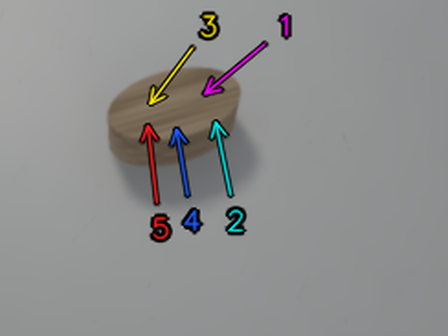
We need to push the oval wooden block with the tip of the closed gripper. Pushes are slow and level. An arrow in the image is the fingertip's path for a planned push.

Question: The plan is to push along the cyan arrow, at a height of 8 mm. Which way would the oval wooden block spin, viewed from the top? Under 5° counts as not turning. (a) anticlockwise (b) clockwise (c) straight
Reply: a
